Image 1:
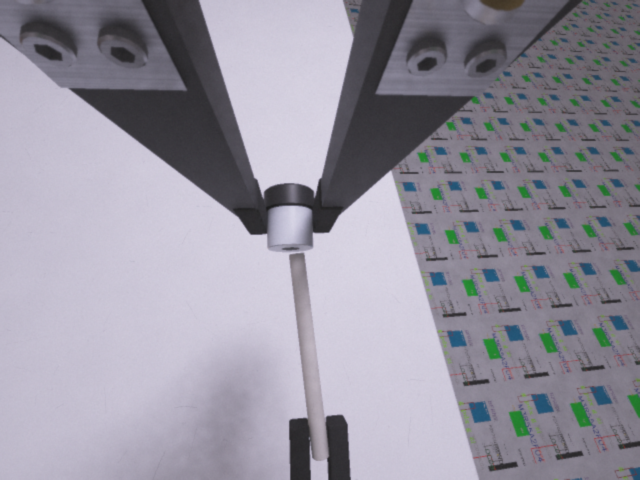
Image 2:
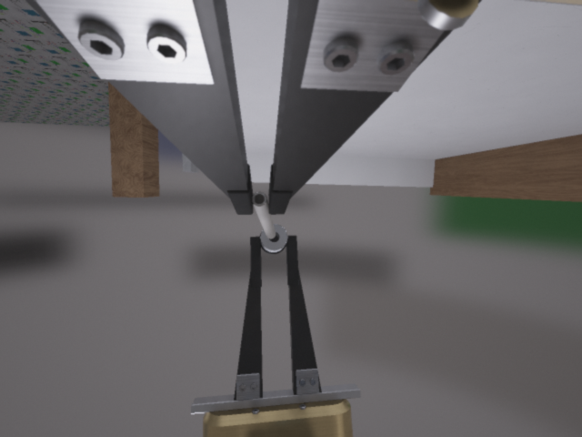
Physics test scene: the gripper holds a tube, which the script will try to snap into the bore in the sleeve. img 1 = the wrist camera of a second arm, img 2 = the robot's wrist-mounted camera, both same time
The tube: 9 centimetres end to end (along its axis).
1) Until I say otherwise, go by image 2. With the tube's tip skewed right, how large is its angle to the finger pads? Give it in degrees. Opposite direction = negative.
5
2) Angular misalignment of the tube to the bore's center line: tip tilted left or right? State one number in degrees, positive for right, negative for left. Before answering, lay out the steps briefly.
Tip at (270,234)
50 mm back along its center line: (265,218)
If it were straight, that would be at (273,223)
The difference has a component of 7.4 px left
At about 1.59 px/mm, that's 7.4 / 1.59 = 4.7 mm
Its back end leans asin(4.7 / 50) = 5° that way, so its tip points right
Final answer: 5
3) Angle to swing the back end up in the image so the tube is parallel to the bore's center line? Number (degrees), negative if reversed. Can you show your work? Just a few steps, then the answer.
Tip at (270,234)
50 mm back along its center line: (265,218)
If it were straight, that would be at (273,223)
The difference has a component of 4.3 px up in the image
At about 1.56 px/mm, that's 4.3 / 1.56 = 2.8 mm
Its back end leans asin(2.8 / 50) = 3° that way, so its tip points down in the image
Final answer: -3
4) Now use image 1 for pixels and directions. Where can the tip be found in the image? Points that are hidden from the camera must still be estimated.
(296,253)
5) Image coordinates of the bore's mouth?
(290,248)
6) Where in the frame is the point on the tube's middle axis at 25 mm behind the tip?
(302,306)
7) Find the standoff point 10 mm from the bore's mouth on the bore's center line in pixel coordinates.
(291,269)
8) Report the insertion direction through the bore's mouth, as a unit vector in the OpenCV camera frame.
[-0.04, -0.98, 0.20]
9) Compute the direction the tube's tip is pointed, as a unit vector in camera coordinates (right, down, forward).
[-0.13, -0.98, 0.14]
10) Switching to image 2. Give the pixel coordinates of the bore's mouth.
(274,237)
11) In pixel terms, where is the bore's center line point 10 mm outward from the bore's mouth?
(274,235)
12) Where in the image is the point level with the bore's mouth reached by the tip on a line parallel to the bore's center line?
(270,234)
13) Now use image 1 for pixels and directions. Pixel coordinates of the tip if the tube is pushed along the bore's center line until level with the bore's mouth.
(296,249)
